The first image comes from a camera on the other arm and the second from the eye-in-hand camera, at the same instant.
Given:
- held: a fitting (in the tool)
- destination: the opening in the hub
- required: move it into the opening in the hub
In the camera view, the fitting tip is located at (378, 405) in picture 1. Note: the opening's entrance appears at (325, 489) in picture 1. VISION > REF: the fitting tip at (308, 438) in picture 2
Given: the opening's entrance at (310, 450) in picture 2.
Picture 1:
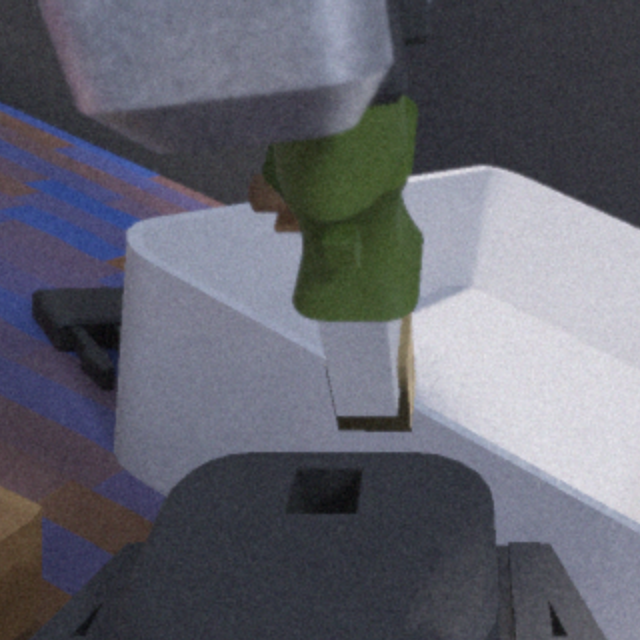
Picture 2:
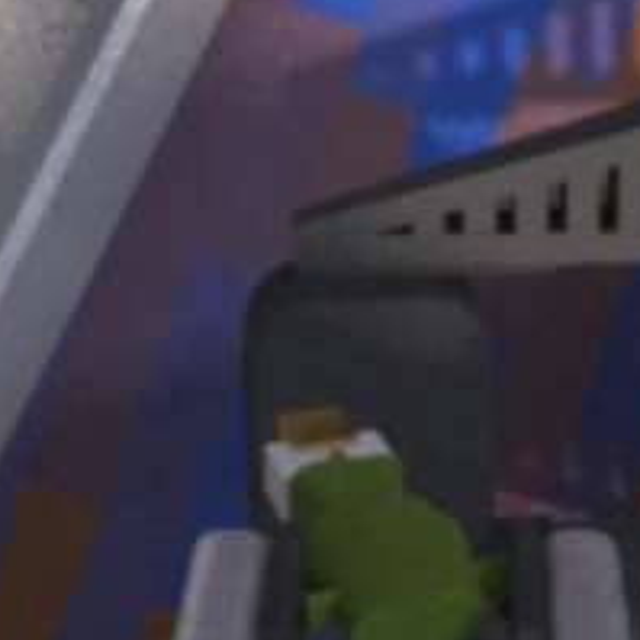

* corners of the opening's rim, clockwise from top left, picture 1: (296, 467), (362, 467), (355, 513), (285, 513)
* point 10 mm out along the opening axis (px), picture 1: (312, 407)
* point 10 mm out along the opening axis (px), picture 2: (312, 490)
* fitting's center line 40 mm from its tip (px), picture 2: (422, 625)
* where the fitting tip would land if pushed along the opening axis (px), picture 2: (306, 400)
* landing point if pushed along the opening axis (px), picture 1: (385, 488)
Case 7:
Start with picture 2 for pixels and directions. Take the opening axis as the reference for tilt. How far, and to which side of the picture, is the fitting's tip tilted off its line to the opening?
13.0° to the left
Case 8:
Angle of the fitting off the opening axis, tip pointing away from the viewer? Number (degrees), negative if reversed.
+0.1
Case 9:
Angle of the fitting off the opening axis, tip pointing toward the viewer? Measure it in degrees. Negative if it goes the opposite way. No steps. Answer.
-0.1
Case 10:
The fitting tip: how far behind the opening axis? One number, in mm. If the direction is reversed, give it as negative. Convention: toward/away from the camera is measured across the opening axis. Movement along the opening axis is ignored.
-6.0
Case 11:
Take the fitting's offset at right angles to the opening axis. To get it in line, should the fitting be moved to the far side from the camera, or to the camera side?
To the far side from the camera, 6.0 mm.
